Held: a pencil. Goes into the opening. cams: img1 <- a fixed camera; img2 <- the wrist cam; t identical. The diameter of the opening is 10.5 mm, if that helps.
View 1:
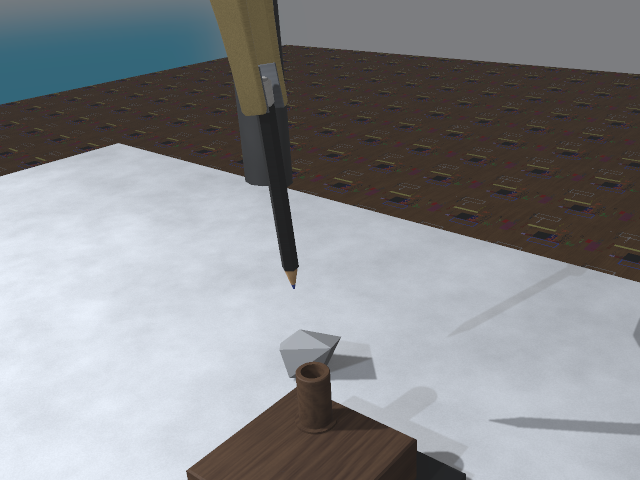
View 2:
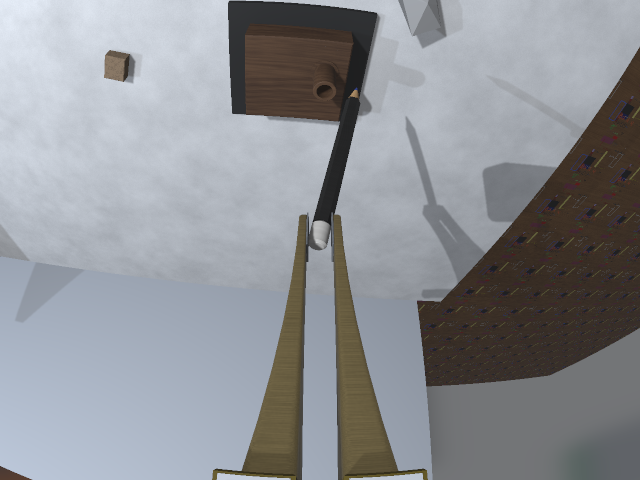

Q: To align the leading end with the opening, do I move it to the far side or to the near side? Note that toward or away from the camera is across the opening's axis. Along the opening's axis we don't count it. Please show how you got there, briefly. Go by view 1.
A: View 1: leading end at (294,288), opening at (312,371)
View 2: leading end at (356,88), opening at (324,91)
Let g be the gap along the axis, d the offset away from view 1's camera, and s the offset to the right in view 1
s ≈ -5.5 mm
In view 1 it looks 36.7 mm out along the axis: 0.82 g + 0.58 d + 0.01 s = 36.7
In view 2 it looks -2.1 mm out along the axis: 0.53 g - 0.5 d + 0.69 s = -2.1
Solving: g = 27.0 mm, d = 25.2 mm
Answer: Near side

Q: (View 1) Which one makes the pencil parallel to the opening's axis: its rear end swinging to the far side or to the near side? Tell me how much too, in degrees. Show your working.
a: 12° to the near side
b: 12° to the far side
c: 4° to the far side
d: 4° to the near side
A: If it were straight, the pencil would be seen about 62° from end-on
It's seen about 50° from end-on
Its rear end leans 62 - 50 = 12° to the near side, so its leading end points to the far side
Answer: b

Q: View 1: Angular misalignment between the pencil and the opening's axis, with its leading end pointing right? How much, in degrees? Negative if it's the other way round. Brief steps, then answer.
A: Leading end at (294,288)
50 mm back along its center line: (279,195)
If it were straight, that would be at (285,183)
The difference has a component of 7.3 px left
At about 2.45 px/mm, that's 7.3 / 2.45 = 3.0 mm
Its rear end leans asin(3.0 / 50) = 3° that way, so its leading end points right
Answer: 3
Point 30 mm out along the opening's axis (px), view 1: (308,310)
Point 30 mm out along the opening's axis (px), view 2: (324,119)
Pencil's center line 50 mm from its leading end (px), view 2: (340,151)
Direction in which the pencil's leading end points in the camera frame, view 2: [0.21, -0.84, 0.49]
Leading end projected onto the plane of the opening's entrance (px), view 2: (353,65)
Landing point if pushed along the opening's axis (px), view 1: (298,340)

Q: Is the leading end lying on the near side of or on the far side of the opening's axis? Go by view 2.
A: Near side
